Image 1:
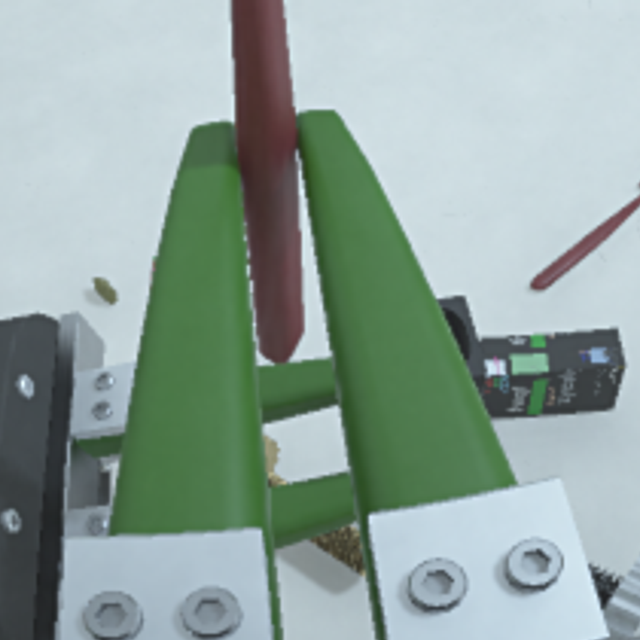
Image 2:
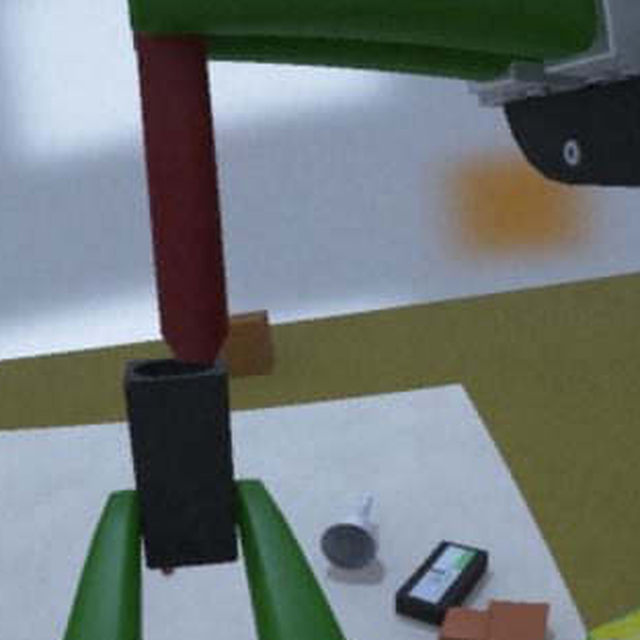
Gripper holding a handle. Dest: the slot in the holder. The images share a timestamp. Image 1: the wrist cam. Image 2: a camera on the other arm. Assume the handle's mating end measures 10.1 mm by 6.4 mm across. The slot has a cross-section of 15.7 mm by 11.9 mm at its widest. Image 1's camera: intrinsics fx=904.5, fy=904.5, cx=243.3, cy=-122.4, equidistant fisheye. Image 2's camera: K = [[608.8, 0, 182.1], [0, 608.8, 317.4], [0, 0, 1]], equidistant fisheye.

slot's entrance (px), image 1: [436, 340]
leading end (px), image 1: [282, 350]
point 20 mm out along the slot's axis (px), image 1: [443, 274]
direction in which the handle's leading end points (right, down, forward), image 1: [0.07, 0.89, 0.44]
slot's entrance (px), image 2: [174, 366]
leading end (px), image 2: [196, 358]
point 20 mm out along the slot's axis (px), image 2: [165, 262]
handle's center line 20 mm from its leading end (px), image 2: [185, 217]
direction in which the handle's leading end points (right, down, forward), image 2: [0.08, 0.98, 0.17]
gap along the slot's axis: 8.5 mm
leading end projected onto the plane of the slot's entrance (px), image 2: [201, 414]
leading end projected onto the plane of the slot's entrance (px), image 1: [285, 376]
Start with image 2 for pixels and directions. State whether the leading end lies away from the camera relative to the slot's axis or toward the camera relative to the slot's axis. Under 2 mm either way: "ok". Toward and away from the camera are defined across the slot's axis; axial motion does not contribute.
toward
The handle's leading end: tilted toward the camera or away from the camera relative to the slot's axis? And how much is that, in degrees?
1° toward
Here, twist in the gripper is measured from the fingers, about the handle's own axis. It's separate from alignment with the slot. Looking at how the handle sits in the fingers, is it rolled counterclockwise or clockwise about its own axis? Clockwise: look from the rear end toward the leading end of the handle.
clockwise
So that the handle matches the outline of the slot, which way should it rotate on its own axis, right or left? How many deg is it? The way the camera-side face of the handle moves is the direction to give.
28° right
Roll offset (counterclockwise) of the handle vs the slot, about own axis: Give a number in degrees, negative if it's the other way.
-28
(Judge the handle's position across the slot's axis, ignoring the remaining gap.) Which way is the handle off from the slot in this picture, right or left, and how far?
Right, 3.8 mm
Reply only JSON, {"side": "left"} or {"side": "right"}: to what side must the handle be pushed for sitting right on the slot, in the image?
{"side": "left"}
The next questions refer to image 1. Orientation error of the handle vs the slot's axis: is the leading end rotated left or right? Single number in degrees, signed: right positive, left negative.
-1
